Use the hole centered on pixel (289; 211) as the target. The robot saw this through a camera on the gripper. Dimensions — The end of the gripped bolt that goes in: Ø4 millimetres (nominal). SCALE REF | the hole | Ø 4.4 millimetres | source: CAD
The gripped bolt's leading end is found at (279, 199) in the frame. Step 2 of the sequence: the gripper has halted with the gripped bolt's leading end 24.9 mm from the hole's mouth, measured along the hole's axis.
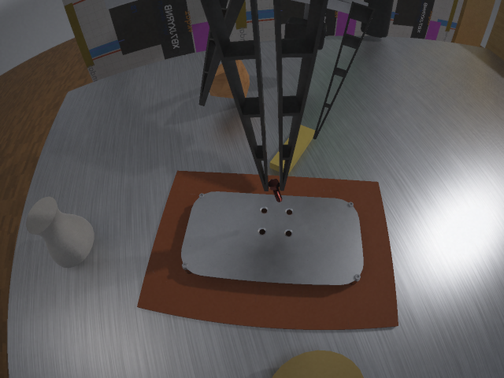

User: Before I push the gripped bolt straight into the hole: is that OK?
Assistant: Not yet. Swing the gripped bolt's tail end 13° right and 3° away from the camera, pivoting on its tip. Shift the gripped bolt 8 mm right and 7 mm away from the camera. Then push it straight in.

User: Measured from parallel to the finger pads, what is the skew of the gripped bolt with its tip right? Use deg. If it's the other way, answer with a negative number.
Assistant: 11
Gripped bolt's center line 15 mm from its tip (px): (274, 186)
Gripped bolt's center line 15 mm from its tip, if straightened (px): (280, 185)
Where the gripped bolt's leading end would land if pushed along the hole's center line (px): (278, 218)
